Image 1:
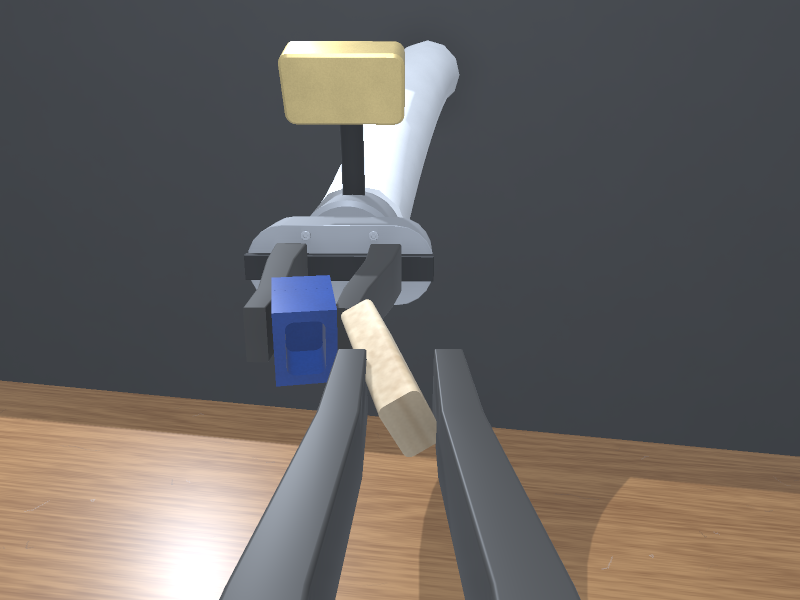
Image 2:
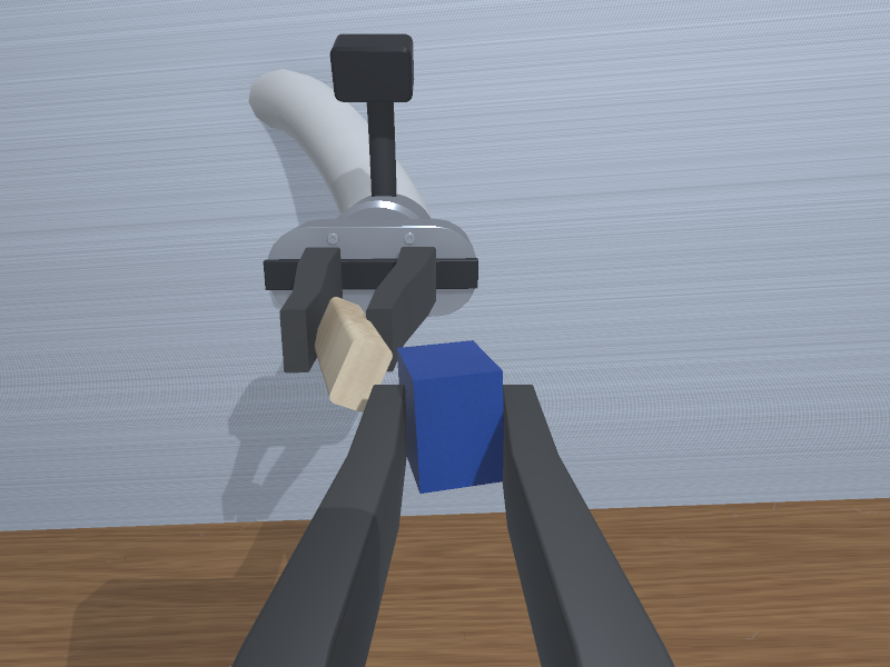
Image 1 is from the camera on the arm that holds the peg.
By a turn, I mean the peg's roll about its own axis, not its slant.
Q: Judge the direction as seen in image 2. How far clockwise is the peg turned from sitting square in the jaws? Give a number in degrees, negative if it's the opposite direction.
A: 26

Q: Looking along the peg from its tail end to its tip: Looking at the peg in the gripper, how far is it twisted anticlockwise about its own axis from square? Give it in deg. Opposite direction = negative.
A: 26

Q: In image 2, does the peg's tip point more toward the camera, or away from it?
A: Toward
